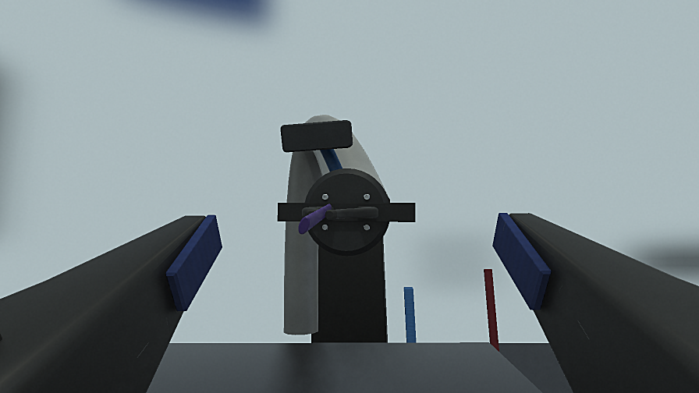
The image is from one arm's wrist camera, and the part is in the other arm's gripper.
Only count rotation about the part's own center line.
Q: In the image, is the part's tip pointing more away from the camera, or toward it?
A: Toward

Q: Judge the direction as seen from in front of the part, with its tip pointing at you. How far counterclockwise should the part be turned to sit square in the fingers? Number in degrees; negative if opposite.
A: 20.7

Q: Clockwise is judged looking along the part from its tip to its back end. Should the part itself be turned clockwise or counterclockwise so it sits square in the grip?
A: Counterclockwise

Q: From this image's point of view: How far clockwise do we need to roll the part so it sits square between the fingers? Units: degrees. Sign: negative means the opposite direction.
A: -20.7

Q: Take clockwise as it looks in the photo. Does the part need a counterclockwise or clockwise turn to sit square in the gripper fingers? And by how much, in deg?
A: 20.7 deg counterclockwise
